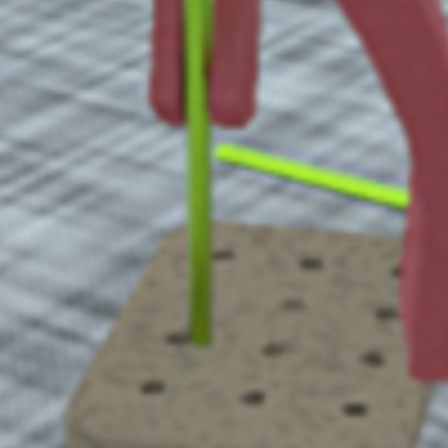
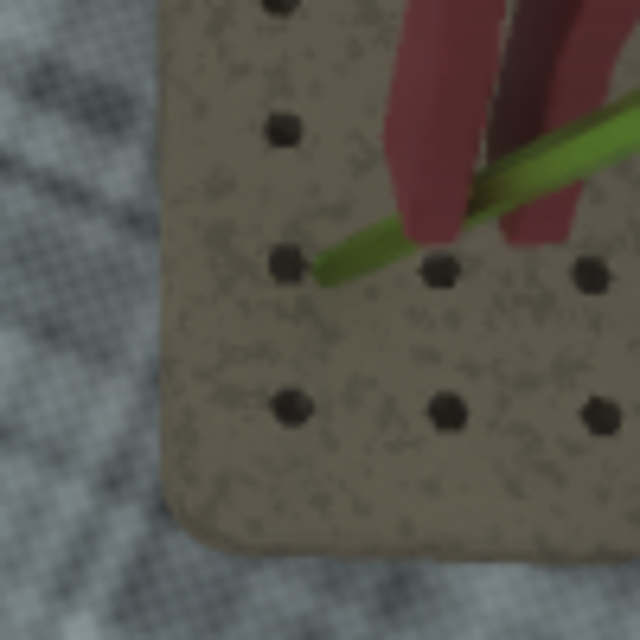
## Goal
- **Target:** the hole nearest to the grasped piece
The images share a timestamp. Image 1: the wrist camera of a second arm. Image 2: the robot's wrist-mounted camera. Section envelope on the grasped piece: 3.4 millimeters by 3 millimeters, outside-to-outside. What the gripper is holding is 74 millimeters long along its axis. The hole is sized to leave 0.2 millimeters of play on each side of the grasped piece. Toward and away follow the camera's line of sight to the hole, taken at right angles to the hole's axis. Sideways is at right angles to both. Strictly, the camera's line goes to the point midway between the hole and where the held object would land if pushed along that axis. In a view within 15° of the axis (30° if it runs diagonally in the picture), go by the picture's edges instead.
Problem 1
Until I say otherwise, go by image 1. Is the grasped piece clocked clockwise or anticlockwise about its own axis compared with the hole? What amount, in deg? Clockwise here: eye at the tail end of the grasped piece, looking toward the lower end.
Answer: Unclear from this view: somewhere between 9° clockwise and 31° anticlockwise. I'd look again from closer, or from another side.

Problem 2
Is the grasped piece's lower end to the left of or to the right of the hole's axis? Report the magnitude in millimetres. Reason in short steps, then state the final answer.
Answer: Lower end at (201, 340), hole at (178, 339)
Gap along the axis ≈ 0.4 mm
Pushed straight in, it lands at (201, 343)
Its miss has a component of 22.9 px to the right
Scale that way ≈ 7.3 px/mm
Offset = 22.9 / 7.3 = 3.1 mm
So: 3.1 mm right

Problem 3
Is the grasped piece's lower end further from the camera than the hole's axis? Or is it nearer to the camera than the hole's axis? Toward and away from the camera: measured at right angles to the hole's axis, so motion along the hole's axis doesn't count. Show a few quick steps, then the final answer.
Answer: Image 1: lower end at (201, 340), hole at (178, 339)
Image 2: lower end at (327, 270), hole at (288, 264)
Let g be the gap along the axis, d the offset away from image 1's camera, and s the offset to the right in image 1
s ≈ 3.1 mm
In image 1 it looks -0.3 mm out along the axis: 0.87 g + 0.5 d = -0.3
In image 2 it looks 3.3 mm across the axis (right is positive): -0.71 d + 0.71 s = 3.3
Solving: g = 0.5 mm, d = -1.5 mm
So: Nearer

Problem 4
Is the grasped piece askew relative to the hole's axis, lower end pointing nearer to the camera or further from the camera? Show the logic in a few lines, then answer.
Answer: If it were straight, the grasped piece would be seen about 60° from end-on
It's seen about 49° from end-on
Its tail end leans 60 - 49 = 11° nearer to the camera, so its lower end points further from the camera
So: Further

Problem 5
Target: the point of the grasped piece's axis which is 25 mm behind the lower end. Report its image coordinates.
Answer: (199, 193)

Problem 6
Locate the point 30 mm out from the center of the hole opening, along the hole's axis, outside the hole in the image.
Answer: (171, 137)

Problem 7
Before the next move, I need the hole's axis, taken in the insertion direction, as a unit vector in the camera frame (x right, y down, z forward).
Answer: [0.02, 0.85, 0.53]

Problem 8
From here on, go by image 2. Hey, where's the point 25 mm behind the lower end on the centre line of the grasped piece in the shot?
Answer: (416, 227)

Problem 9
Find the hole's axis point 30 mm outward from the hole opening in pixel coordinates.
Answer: (364, 134)

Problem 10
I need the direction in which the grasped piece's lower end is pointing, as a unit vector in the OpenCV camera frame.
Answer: [-0.09, 0.13, 0.99]

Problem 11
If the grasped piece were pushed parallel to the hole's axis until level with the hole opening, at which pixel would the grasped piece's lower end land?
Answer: (326, 272)
